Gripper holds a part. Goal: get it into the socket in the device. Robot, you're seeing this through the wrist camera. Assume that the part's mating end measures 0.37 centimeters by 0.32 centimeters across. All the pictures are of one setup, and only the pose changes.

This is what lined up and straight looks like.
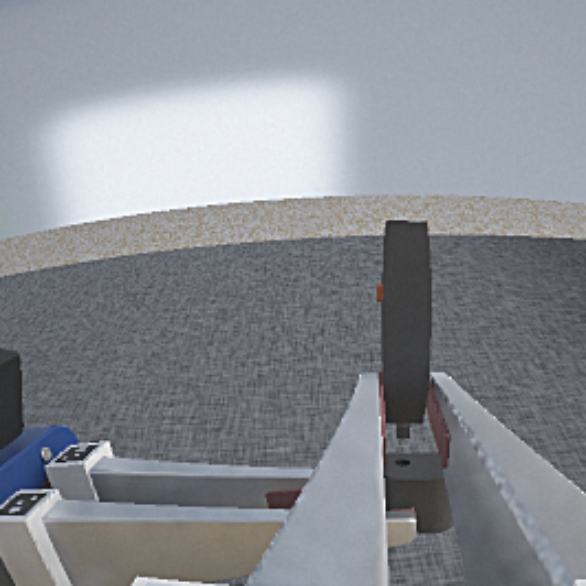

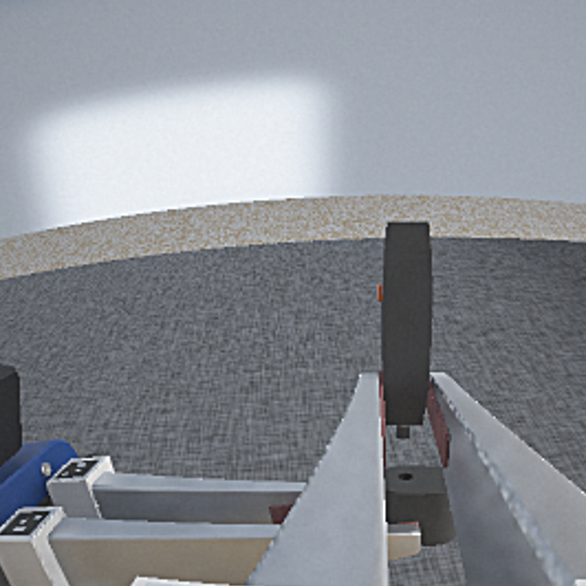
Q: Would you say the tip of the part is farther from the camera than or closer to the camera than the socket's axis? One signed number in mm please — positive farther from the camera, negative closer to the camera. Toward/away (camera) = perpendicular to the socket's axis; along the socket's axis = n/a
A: -0.5
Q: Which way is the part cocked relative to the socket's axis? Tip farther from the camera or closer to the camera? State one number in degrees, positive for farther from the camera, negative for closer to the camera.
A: +1
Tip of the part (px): (402,436)
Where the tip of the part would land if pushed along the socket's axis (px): (401,477)
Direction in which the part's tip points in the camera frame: [0.00, 0.94, 0.34]
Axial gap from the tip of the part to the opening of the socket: 11.2 mm

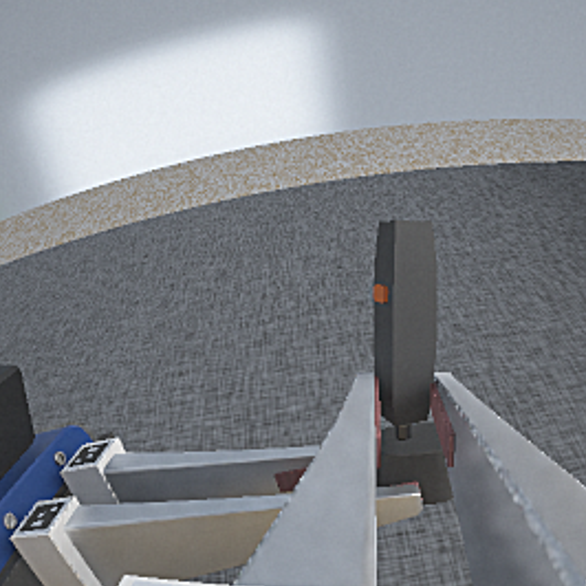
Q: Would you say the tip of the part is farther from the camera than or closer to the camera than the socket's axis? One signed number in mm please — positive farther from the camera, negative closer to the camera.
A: -3.5
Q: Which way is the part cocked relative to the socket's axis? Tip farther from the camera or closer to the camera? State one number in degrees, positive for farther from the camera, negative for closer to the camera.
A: -8
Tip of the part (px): (402,436)
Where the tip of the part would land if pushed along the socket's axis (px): (403,443)
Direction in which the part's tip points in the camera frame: [0.01, 0.94, 0.33]
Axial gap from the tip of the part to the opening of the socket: 2.1 mm

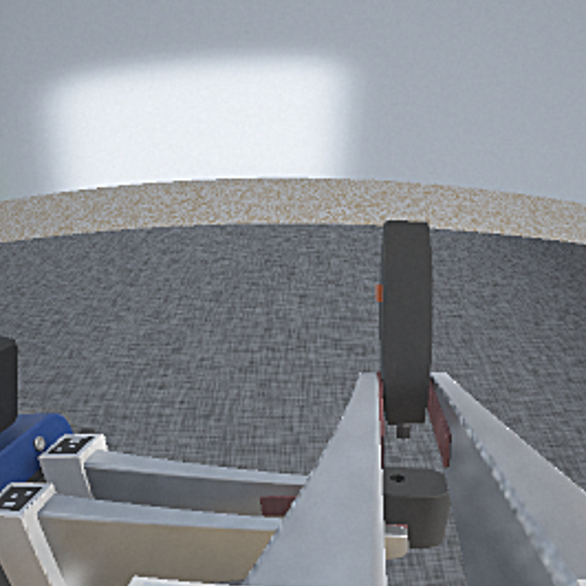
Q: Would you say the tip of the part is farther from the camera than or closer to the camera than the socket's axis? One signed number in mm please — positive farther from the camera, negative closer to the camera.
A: 0.0
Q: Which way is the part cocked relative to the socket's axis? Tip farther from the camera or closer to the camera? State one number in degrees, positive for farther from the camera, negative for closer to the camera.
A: -1
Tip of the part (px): (403,436)
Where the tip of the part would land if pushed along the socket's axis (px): (398,478)
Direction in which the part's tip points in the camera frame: [0.01, 0.94, 0.33]
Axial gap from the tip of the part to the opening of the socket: 11.7 mm
